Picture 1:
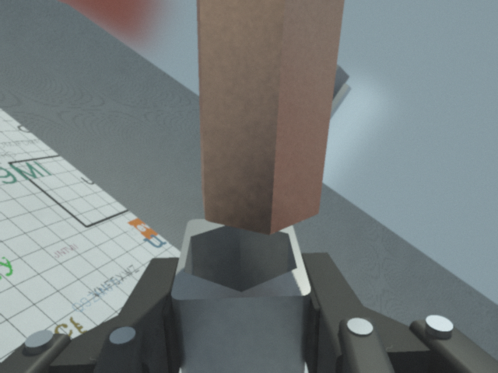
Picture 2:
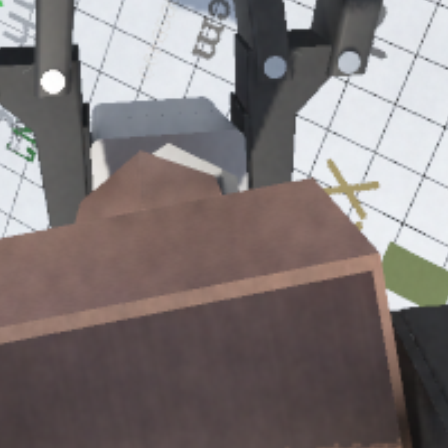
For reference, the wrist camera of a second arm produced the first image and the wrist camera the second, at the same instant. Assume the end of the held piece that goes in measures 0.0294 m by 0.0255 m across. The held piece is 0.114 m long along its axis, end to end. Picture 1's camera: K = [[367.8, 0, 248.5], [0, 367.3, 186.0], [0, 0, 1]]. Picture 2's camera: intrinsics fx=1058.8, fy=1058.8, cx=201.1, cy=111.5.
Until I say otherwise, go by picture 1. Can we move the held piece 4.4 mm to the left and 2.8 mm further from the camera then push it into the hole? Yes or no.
No. Swing the held piece's rear end 2 degrees to the left, pivoting on its tip. Turn it 7 degrees clockwise, as seen from its rear end. Then make that move, and slide it straight in.
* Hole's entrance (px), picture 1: (240, 251)
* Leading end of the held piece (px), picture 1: (257, 204)
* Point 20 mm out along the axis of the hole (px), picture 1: (238, 181)
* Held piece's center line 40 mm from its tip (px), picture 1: (264, 21)
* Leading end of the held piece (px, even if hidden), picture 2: (155, 225)
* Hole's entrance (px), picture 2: (173, 220)
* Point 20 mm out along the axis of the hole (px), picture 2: (180, 245)
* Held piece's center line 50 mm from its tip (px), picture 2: (160, 306)
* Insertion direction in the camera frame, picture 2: [-0.10, -0.12, 0.99]
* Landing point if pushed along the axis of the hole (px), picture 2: (151, 208)
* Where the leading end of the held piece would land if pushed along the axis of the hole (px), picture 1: (257, 257)
